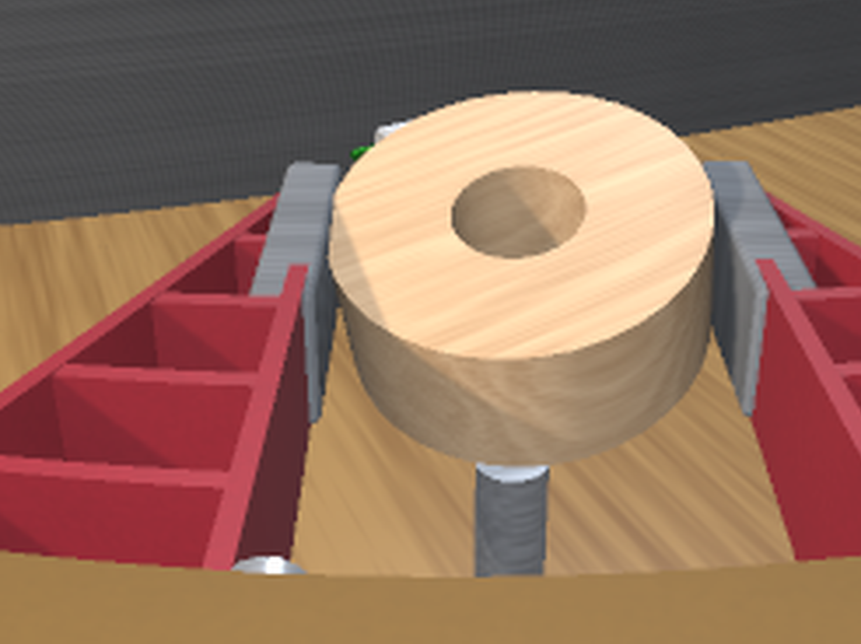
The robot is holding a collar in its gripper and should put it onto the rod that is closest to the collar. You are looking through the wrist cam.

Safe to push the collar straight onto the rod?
No. Swing the collar's rear end 5 deg right and 21 deg away from the camera, pivoting on its bottom. Shift the collar 3.6 mm toward the camera. Then slide it straight on.
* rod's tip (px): [512, 461]
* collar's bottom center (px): [530, 323]
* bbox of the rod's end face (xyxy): [475, 441, 549, 481]
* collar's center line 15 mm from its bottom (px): [520, 227]
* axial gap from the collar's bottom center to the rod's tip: 16.1 mm
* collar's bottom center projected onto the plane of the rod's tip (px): [527, 444]
